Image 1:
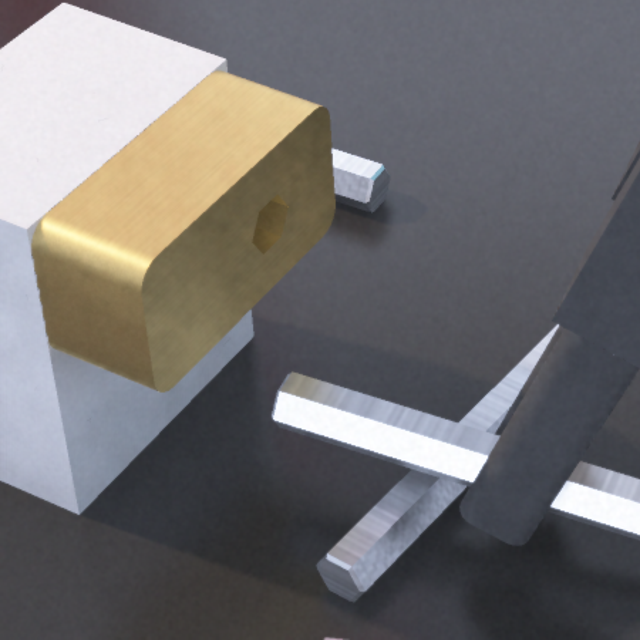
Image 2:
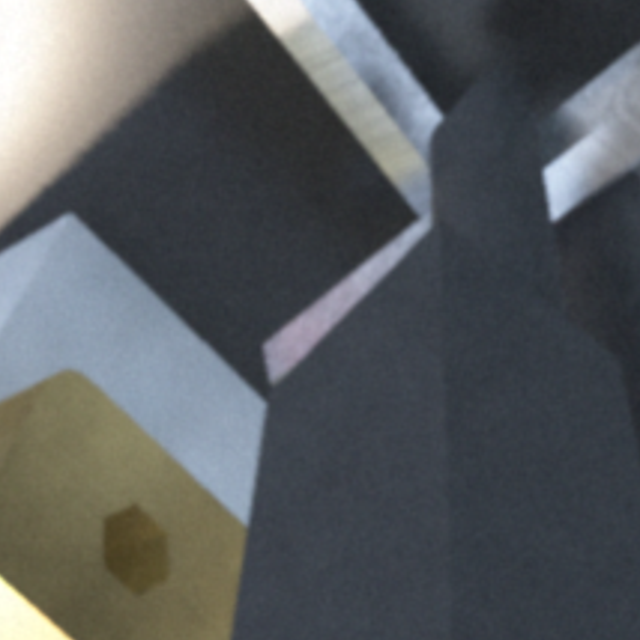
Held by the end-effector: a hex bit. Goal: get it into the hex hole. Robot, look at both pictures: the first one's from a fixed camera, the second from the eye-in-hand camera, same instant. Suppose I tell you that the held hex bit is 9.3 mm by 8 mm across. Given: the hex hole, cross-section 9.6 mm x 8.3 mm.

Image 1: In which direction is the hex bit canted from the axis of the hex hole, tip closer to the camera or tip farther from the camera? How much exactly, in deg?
10° closer

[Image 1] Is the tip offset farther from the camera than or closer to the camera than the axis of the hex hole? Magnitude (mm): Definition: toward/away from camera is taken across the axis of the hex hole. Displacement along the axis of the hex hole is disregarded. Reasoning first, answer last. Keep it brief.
Image 1: tip at [282, 398], hex hole at [270, 224]
Image 2: tip at [292, 372], hex hole at [136, 549]
Let g be the gap along the axis, d the offset away from image 1's camera, and s the offset downward in image 1
s ≈ 24.0 mm
In image 1 it looks 11.3 mm out along the axis: 0.88 g + 0.47 d - 0.02 s = 11.3
In image 2 it looks -12.0 mm across the axis (down is positive): -0.98 d + 0.21 s = -12.0
Solving: g = 4.1 mm, d = 17.4 mm
Answer: 17.4 mm farther

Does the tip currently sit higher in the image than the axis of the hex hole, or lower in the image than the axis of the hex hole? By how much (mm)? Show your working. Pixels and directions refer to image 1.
Tip at [282, 398], hex hole at [270, 224]
Gap along the axis ≈ 4.1 mm
Pushed straight in, it lands at [260, 389]
Its miss has a component of 157.8 px down in the image
Scale that way ≈ 6.56 px/mm
Offset = 157.8 / 6.56 = 24.1 mm
Answer: 24.1 mm lower

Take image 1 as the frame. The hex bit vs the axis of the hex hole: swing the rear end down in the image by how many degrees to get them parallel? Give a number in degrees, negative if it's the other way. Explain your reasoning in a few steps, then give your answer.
Tip at [282, 398]
50 mm back along its center line: [585, 493]
If it were straight, that would be at [565, 512]
The difference has a component of 23.6 px up in the image
At about 6.68 px/mm, that's 23.6 / 6.68 = 3.5 mm
Its rear end leans asin(3.5 / 50) = 4° that way, so its tip points down in the image
Answer: +4
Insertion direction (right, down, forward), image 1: [-0.90, -0.32, 0.30]
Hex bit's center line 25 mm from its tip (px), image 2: [441, 257]
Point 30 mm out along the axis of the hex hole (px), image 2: [356, 466]
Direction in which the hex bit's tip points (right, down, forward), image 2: [-0.58, 0.53, 0.61]
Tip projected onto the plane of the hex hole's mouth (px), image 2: [266, 383]
